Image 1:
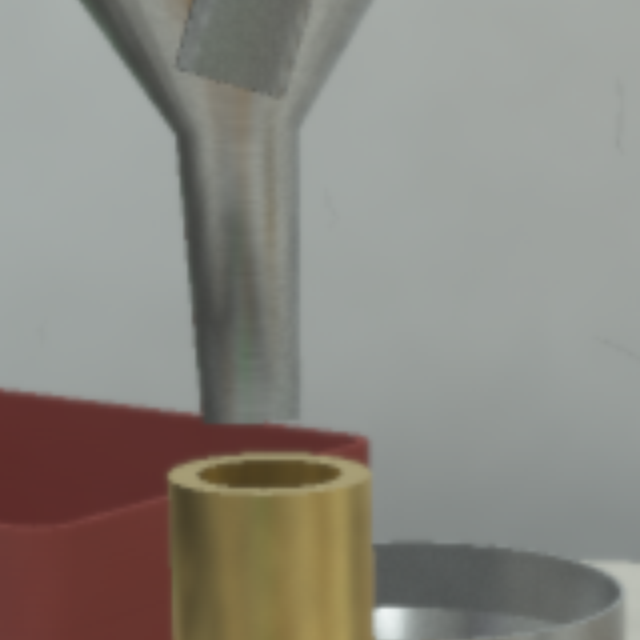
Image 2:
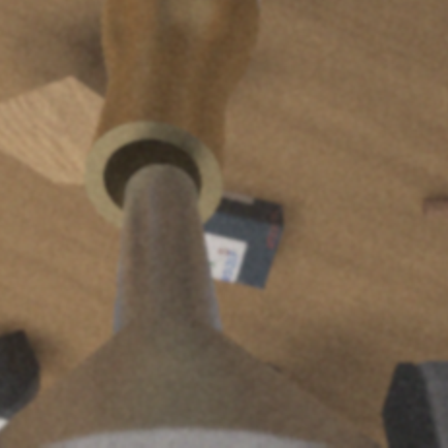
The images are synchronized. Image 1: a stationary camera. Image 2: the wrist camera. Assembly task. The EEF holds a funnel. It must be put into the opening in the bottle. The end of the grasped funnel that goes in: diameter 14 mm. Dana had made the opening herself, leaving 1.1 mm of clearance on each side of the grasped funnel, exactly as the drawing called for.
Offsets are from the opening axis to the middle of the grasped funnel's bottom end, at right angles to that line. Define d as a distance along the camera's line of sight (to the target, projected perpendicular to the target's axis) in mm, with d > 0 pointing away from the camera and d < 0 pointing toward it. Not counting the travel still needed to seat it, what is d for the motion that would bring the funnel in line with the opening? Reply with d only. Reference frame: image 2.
2.0

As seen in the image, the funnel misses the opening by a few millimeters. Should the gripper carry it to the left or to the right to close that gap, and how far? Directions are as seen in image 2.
To the left, 1.7 mm

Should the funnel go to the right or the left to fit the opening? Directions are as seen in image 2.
It should go to the left.

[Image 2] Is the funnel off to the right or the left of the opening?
It's off to the right.

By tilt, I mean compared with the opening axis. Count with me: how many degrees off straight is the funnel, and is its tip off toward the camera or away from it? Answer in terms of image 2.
2.0 degrees, away from the camera.

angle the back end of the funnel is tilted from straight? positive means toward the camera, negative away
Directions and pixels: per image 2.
+2.0°

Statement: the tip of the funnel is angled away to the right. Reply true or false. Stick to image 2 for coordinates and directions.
false

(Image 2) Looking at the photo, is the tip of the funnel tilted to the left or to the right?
To the left.
